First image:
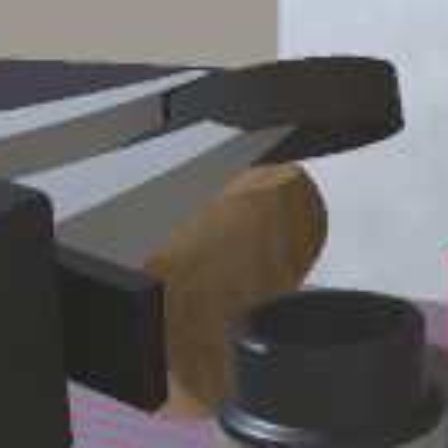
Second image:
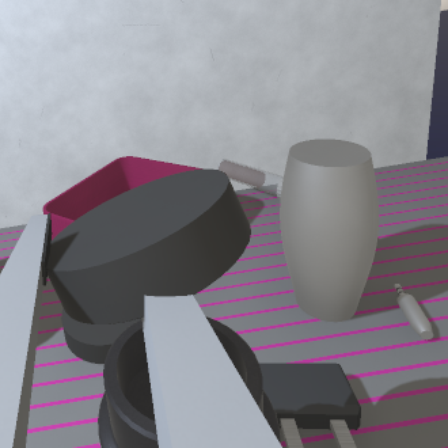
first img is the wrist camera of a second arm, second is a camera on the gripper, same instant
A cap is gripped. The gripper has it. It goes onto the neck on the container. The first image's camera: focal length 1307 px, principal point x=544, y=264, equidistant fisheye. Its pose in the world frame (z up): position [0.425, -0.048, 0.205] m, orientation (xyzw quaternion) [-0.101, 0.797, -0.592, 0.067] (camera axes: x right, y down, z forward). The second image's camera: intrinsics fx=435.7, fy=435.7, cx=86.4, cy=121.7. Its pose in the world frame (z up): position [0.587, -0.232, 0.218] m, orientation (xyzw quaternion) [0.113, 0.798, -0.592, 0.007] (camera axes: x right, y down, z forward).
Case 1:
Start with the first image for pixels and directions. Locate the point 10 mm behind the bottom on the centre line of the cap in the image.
x=285, y=105
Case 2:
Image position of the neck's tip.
x=326, y=318
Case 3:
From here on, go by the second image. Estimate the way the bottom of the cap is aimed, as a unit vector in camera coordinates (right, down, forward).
[0.43, 0.90, 0.05]
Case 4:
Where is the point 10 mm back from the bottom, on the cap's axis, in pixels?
x=138, y=228
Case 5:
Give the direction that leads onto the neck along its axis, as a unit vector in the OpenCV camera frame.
[0.14, 0.94, 0.30]
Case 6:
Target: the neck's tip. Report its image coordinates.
x=179, y=365
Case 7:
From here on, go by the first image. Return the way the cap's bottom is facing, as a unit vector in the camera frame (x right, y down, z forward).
[0.16, 0.99, -0.05]
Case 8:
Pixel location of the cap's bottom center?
x=290, y=144
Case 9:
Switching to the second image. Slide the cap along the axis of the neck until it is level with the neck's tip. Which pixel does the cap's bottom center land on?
x=167, y=383
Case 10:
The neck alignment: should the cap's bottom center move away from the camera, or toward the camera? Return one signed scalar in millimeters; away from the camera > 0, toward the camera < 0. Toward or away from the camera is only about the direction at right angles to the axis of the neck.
6
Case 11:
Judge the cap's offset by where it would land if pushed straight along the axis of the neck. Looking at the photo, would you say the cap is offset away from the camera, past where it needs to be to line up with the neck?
No
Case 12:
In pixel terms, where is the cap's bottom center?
x=153, y=259
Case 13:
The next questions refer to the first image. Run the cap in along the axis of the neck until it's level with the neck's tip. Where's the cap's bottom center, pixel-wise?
x=298, y=322
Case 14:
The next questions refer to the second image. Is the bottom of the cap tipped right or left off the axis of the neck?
right
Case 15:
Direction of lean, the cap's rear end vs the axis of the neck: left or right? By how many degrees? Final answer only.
left, 18 degrees
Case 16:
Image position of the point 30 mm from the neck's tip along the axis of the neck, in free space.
x=171, y=291
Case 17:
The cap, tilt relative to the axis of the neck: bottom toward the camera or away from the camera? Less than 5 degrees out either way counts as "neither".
toward
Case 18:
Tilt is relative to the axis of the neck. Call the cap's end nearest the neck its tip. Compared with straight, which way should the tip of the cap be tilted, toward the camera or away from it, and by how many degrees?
Away from the camera, 12°
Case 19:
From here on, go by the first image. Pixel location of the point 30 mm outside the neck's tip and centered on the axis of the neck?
x=322, y=205
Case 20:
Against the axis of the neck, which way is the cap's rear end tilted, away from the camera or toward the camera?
away
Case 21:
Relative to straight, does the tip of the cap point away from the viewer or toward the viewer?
toward
